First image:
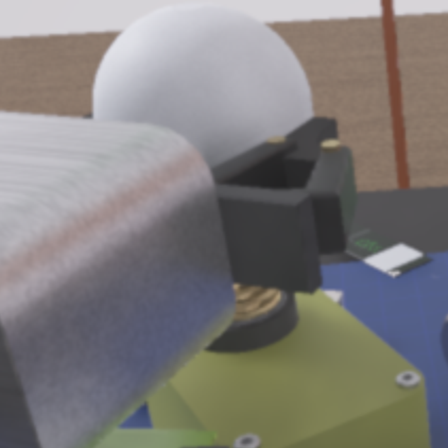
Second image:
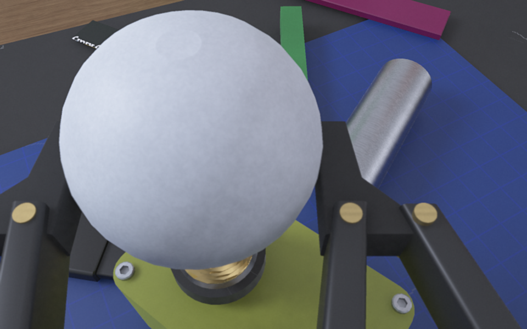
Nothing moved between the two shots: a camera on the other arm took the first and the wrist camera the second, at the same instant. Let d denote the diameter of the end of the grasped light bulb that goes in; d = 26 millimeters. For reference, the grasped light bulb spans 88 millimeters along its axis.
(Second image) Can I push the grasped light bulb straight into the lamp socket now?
Yes. It's lined up and straight, so push it straight in.
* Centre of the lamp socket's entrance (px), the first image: (239, 303)
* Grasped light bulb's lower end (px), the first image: (239, 302)
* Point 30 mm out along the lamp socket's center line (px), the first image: (222, 211)
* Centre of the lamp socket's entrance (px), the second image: (217, 249)
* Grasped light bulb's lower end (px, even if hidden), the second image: (216, 249)
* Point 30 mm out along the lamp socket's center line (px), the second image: (208, 205)
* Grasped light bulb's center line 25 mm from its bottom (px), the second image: (209, 213)
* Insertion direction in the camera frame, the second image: [0.00, 0.57, 0.82]
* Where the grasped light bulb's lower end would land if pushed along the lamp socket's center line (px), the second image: (216, 249)
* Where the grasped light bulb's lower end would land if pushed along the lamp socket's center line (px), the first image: (239, 303)
